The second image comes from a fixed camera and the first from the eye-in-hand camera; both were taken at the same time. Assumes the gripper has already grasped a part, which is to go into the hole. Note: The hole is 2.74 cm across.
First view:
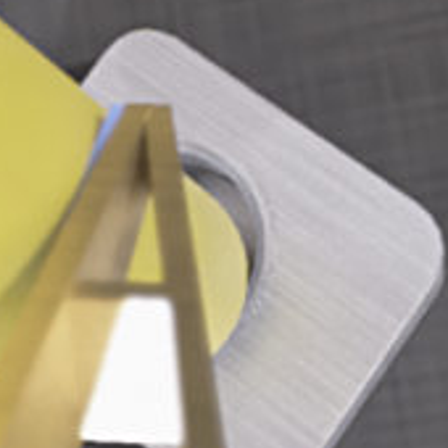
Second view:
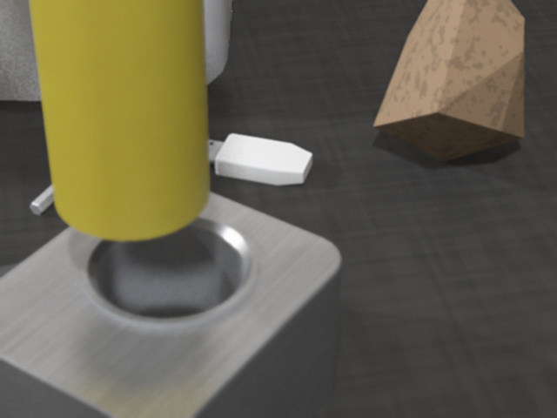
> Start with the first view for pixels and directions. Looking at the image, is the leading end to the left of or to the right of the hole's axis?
Right
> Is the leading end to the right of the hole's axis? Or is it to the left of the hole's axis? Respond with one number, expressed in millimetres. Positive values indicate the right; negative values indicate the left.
+0.9
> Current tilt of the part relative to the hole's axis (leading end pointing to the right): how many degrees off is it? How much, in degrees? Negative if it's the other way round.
0
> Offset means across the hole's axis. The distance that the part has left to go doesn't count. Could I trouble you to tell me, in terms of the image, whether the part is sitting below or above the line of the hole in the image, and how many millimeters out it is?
Below, 5.7 mm
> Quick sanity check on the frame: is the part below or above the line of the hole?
Below
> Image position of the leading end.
[145, 275]
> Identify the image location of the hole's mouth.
[160, 242]
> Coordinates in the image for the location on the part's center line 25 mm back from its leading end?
[107, 260]
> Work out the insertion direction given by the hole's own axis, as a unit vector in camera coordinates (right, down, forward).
[0.19, 0.26, 0.95]
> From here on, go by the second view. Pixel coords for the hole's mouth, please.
[169, 263]
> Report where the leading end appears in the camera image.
[132, 193]
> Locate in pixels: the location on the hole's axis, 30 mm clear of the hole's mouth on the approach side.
[161, 125]
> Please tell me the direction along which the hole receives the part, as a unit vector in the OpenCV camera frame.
[-0.01, 0.80, 0.60]
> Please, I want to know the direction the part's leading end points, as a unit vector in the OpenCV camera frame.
[-0.01, 0.80, 0.60]
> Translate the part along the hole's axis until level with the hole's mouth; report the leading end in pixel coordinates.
[138, 267]
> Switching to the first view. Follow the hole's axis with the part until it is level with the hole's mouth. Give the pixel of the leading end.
[167, 283]
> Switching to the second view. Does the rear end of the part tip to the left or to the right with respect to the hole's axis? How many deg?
0 deg
